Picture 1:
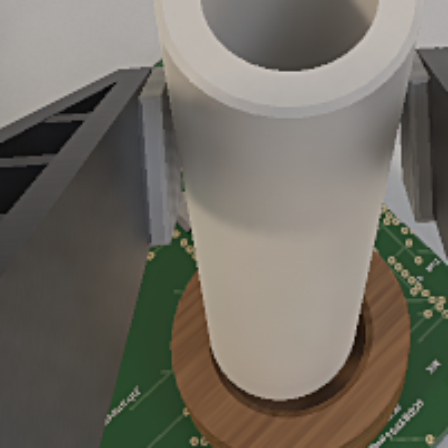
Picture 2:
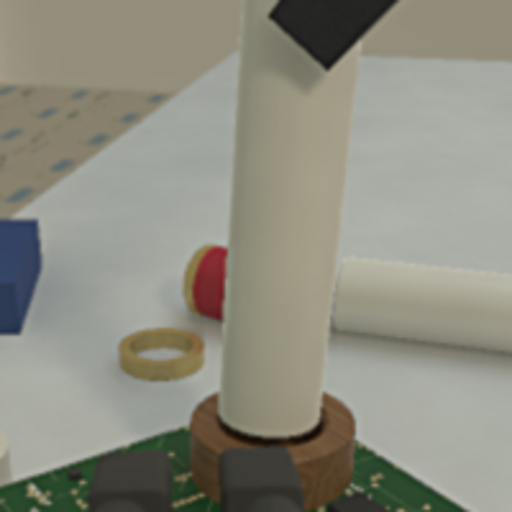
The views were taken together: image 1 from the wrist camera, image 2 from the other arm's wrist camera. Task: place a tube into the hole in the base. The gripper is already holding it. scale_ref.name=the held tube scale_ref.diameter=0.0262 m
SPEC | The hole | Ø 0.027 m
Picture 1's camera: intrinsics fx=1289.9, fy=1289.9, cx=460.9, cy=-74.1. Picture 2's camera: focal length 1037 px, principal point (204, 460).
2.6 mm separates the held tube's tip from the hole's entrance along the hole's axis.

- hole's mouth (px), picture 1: (291, 333)
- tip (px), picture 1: (283, 324)
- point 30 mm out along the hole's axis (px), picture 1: (285, 277)
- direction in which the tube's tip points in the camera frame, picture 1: [-0.12, 0.52, 0.85]
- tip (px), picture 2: (268, 412)
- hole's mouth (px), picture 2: (272, 419)
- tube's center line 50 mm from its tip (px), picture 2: (284, 222)
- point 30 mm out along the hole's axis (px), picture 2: (275, 312)
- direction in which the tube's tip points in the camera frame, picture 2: [-0.05, 0.87, 0.49]
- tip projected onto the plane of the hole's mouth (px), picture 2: (268, 421)
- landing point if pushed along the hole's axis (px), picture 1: (283, 328)

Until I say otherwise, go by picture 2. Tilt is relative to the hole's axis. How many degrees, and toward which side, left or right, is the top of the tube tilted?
3 degrees, right

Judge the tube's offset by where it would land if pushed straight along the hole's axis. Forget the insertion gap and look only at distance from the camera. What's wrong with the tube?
Too close to the camera.

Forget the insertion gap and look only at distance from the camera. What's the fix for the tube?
Move it away from the camera.

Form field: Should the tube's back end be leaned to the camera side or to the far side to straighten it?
The back end should be leaned 2° to the camera side.

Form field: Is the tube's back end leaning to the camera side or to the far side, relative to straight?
The back end leans 2° to the far side.
